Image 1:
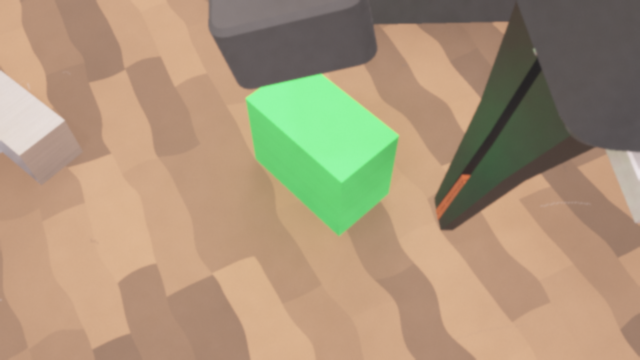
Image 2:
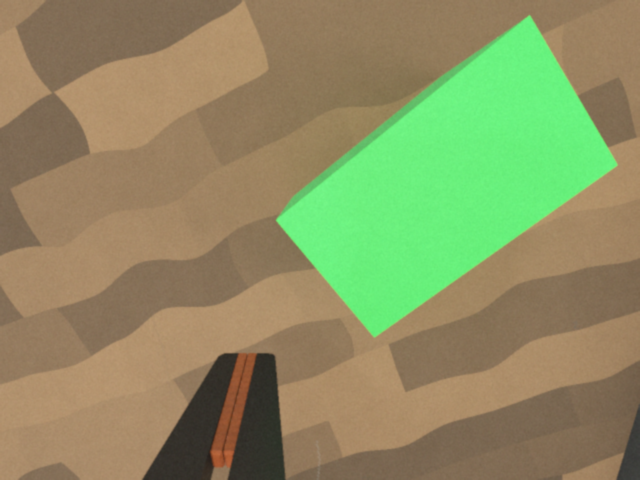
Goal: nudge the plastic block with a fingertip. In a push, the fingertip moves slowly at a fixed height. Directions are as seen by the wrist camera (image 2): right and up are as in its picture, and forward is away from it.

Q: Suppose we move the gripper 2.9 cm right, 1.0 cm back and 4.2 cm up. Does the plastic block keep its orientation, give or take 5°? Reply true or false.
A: false

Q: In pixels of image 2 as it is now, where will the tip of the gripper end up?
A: [366, 187]

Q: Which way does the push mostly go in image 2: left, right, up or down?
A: up

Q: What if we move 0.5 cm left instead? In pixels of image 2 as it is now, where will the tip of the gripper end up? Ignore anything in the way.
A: [229, 358]

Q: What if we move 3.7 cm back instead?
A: [195, 447]
